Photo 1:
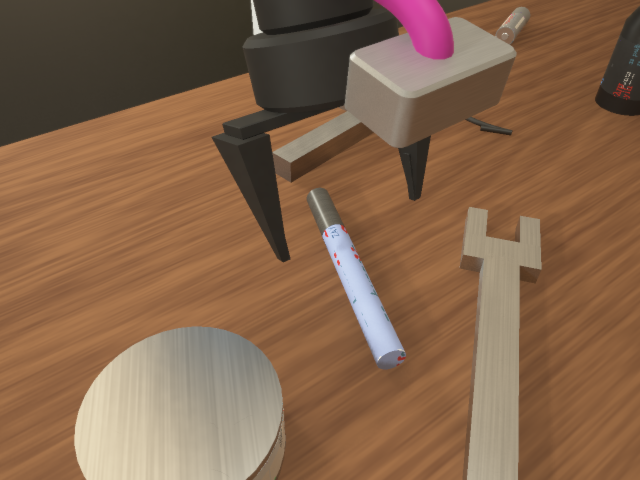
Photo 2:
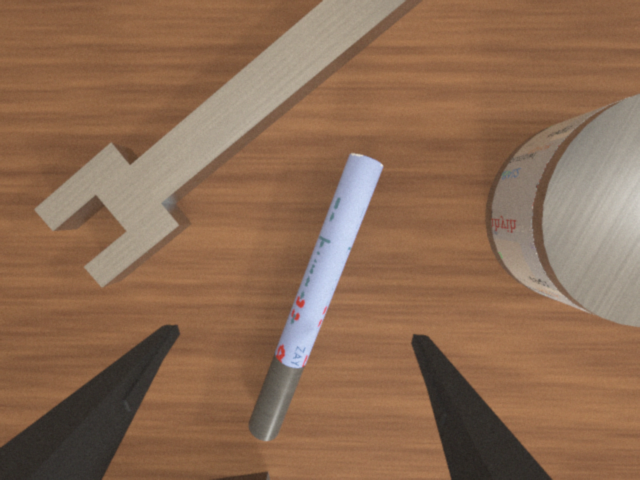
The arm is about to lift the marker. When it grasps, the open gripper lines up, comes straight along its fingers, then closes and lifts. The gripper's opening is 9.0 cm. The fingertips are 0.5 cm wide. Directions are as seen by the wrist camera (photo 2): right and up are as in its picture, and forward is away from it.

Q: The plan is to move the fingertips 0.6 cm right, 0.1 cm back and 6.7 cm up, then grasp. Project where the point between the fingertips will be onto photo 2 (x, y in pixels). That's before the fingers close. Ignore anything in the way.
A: (311, 160)

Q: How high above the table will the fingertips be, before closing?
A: 2.7 cm

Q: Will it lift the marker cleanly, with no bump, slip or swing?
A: No
